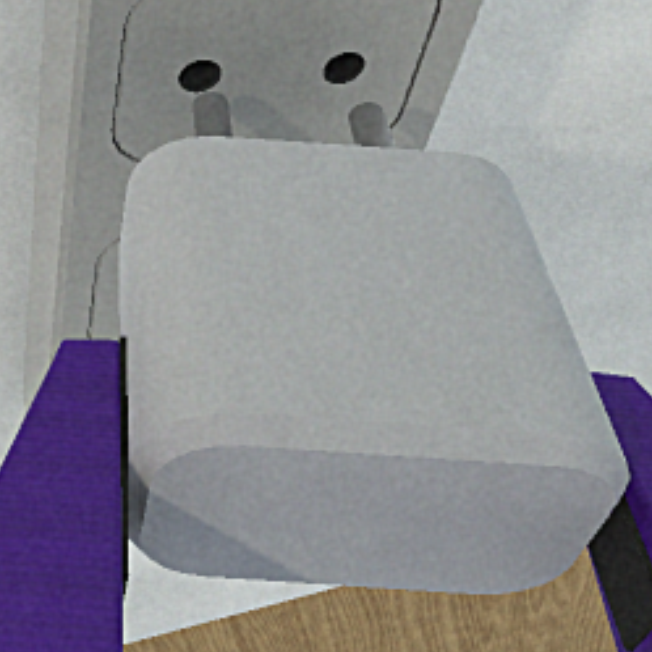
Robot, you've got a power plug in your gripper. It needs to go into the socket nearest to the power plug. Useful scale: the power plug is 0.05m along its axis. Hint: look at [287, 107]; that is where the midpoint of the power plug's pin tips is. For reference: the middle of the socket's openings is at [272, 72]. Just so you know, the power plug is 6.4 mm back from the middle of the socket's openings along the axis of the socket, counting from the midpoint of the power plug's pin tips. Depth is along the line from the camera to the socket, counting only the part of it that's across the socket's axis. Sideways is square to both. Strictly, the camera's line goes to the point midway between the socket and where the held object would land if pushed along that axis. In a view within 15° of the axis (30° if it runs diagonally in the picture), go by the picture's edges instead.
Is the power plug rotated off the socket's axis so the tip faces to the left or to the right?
Right

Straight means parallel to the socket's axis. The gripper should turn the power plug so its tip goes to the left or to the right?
So the tip goes to the left.

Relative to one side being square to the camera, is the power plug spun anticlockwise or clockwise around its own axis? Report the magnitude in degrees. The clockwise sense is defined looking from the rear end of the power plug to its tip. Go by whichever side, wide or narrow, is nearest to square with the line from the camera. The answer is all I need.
18 degrees clockwise

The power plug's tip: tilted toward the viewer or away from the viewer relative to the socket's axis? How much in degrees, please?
6 degrees away

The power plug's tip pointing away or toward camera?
away

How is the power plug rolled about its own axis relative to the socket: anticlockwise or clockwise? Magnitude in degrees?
0 degrees
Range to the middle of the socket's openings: 13.3 cm
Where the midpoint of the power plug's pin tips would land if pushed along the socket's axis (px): [272, 71]
